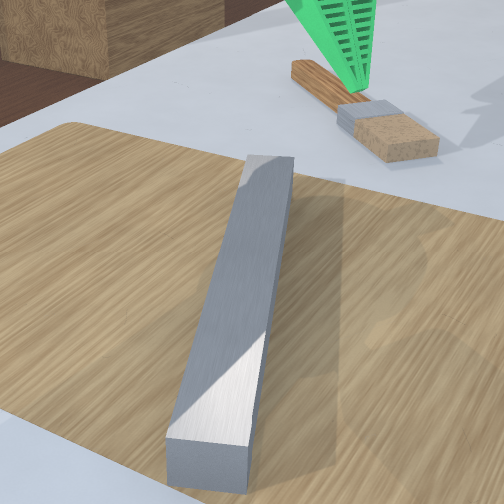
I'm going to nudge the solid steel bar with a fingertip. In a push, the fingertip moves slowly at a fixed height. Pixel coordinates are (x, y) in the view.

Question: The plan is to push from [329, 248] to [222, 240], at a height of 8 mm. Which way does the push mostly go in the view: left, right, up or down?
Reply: left

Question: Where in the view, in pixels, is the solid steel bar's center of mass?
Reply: [246, 280]

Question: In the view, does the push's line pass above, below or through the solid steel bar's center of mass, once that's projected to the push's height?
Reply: Above it

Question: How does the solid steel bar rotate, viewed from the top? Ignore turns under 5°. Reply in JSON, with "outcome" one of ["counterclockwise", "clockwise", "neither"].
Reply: {"outcome": "counterclockwise"}
